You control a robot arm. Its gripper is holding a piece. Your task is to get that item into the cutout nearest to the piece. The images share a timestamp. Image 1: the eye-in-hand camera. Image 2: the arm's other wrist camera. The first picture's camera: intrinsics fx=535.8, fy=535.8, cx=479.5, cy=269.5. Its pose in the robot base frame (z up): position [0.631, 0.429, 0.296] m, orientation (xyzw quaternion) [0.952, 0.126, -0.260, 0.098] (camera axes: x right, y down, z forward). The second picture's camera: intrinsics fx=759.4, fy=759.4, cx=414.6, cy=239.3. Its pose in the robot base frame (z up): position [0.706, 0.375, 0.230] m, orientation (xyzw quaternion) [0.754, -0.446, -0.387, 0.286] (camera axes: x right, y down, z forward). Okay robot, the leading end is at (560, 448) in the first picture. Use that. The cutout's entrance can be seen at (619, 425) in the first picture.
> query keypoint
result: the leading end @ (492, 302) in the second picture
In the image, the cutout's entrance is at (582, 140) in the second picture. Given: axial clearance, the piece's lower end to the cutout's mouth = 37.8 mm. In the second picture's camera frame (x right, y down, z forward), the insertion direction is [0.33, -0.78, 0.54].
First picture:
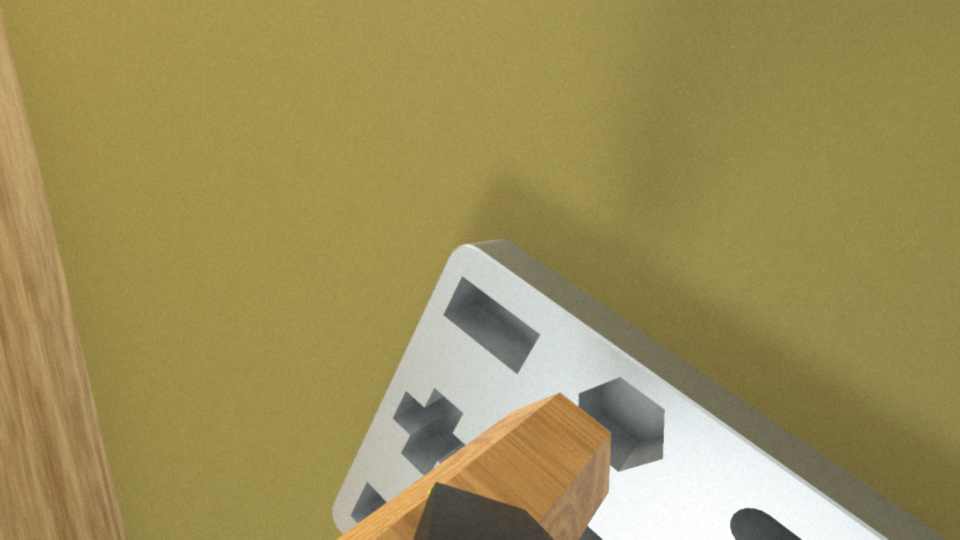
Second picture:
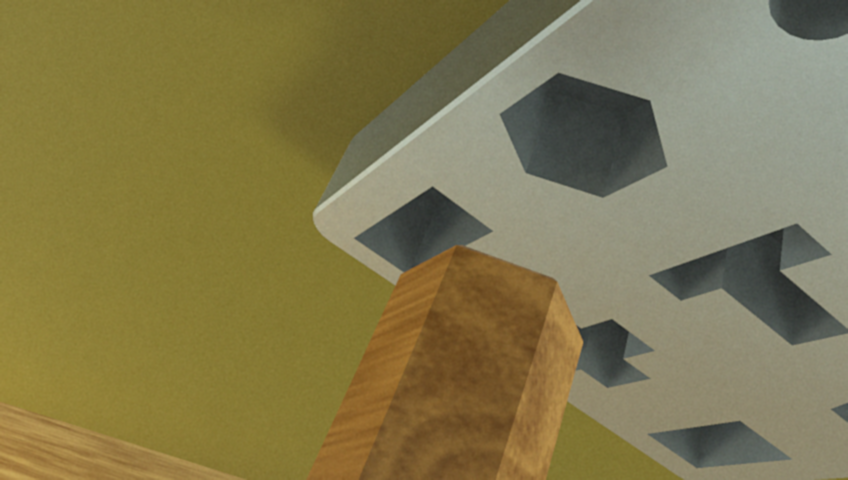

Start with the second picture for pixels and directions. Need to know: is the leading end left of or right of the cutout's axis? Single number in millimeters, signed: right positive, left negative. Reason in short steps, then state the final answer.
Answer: Leading end at (492, 302), cutout at (582, 140)
Gap along the axis ≈ 37.8 mm
Pushed straight in, it lands at (544, 147)
Its miss has a component of 34.2 px left
Scale that way ≈ 5.11 px/mm
Offset = 34.2 / 5.11 = 6.7 mm
=> -6.7
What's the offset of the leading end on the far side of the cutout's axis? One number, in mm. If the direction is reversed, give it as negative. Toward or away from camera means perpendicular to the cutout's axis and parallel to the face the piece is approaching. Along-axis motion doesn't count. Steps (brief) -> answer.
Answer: The second picture: leading end at (492, 302), cutout at (582, 140)
The first picture: leading end at (560, 448), cutout at (619, 425)
Let g be the gap along the axis, d the offset away from the second picture's camera, and s the offset to the right in the second picture
s ≈ -6.7 mm
In the second picture it looks 30.9 mm out along the axis: 0.73 g + 0.69 d + 0.02 s = 30.9
In the first picture it looks -8.1 mm across the axis (right is positive): -0.82 d + 0.58 s = -8.1
Solving: g = 37.7 mm, d = 5.1 mm
=> 5.1
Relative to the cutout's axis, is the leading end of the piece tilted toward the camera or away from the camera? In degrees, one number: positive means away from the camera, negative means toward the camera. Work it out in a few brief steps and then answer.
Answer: If it were straight, the piece would be seen about 60° from end-on
It's seen about 59° from end-on
Its rear end leans 60 - 59 = 1° toward the camera, so its leading end points away from the camera
=> 1
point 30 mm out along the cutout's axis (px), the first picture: (588, 462)
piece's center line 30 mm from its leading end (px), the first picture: (512, 497)
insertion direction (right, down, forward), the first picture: [0.52, -0.12, 0.85]
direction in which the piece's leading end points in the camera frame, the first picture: [0.50, -0.10, 0.86]
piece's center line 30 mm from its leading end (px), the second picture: (435, 459)
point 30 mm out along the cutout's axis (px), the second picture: (545, 262)
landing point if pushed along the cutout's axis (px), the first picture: (604, 403)
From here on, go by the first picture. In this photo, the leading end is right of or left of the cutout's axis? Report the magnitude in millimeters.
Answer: left, 5.5 mm
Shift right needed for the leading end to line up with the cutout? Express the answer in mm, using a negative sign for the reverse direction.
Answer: 5.5
